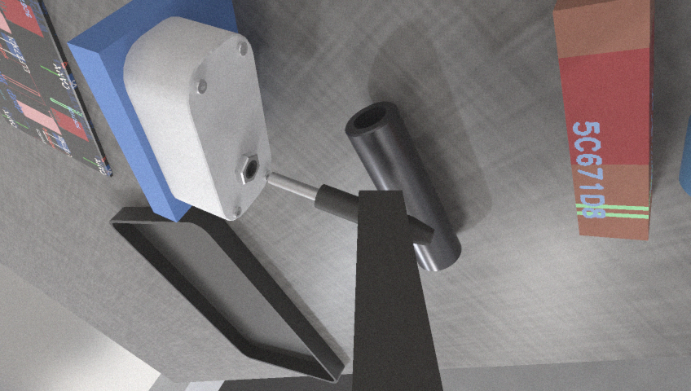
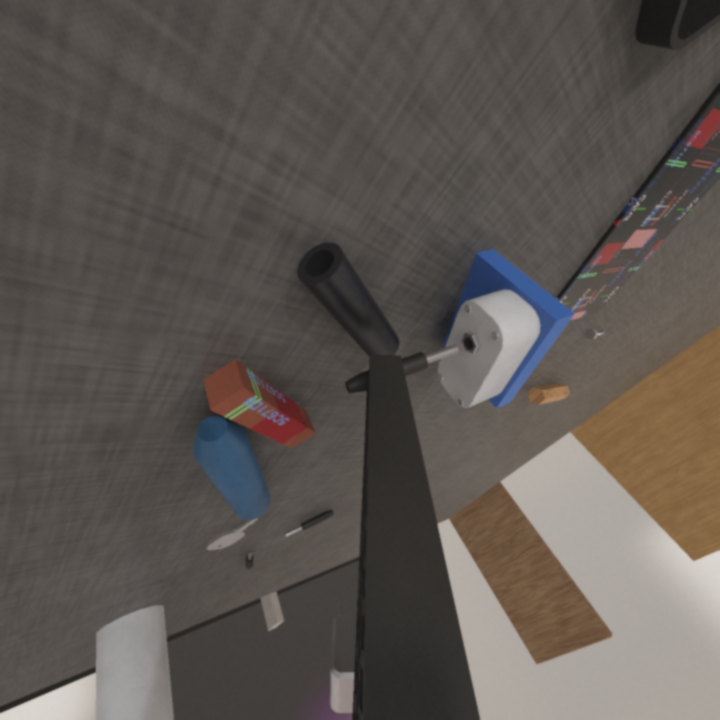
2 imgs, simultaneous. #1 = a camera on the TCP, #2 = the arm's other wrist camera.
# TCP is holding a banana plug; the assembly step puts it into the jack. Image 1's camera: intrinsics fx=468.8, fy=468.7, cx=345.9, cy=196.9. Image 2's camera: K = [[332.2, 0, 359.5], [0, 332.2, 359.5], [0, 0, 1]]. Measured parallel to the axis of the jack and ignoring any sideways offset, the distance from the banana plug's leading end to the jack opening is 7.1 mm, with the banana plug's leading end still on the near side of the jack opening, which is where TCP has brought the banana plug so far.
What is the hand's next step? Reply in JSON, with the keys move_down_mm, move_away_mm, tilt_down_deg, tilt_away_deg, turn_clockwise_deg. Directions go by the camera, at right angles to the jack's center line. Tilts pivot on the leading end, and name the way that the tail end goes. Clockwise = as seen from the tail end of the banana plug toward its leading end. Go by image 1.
{"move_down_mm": -0.2, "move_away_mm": 0.1, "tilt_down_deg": 0, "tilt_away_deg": 0, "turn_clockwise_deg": 0}
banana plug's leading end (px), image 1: (269, 177)
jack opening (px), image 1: (251, 169)
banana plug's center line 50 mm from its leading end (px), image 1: (419, 233)
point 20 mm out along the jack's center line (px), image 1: (306, 190)
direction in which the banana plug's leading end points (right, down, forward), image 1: [-0.90, -0.33, 0.27]
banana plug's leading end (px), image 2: (456, 348)
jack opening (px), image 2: (468, 343)
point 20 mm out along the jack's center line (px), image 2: (432, 356)
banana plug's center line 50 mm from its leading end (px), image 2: (356, 384)
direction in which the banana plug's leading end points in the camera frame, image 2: [0.90, -0.30, 0.31]
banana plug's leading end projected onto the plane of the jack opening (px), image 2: (469, 343)
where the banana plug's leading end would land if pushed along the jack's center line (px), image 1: (250, 169)

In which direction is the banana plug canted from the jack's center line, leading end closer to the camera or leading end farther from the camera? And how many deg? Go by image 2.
0.0°

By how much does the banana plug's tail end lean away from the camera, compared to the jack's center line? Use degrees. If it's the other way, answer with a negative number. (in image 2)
0.0
